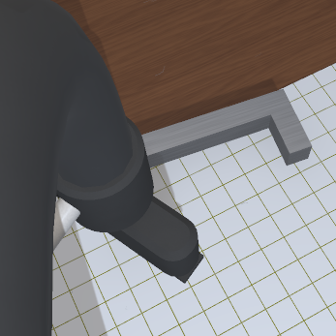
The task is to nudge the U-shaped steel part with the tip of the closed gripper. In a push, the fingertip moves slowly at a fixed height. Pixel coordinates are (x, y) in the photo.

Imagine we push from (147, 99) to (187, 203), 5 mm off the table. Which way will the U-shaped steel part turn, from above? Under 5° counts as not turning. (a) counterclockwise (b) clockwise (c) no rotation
a
